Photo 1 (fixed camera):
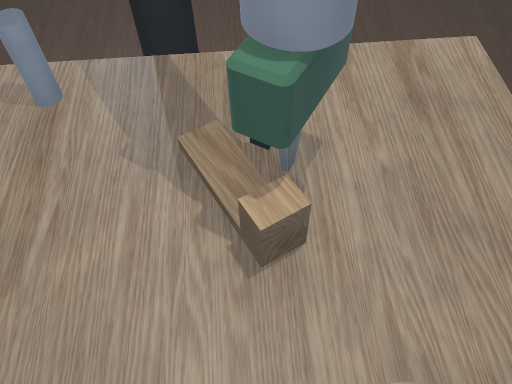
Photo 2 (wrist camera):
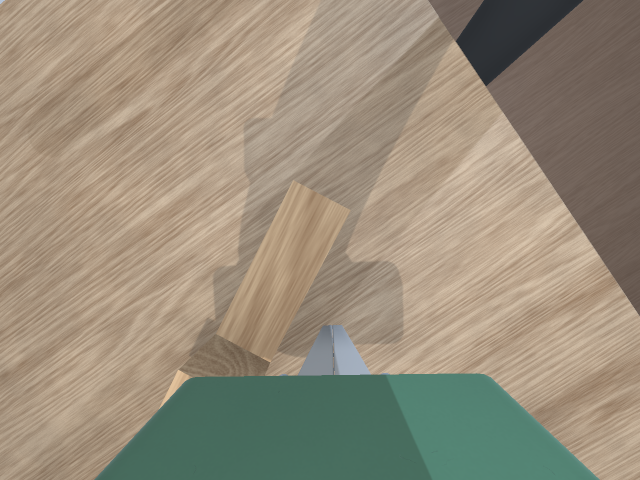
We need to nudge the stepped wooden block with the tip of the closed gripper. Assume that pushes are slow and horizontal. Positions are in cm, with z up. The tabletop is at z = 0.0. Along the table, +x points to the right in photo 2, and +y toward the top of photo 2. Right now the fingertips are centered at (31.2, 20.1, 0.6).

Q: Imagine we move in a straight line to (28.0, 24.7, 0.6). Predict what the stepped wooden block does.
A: It slides, and turns counterclockwise by about 25° (seen from above).
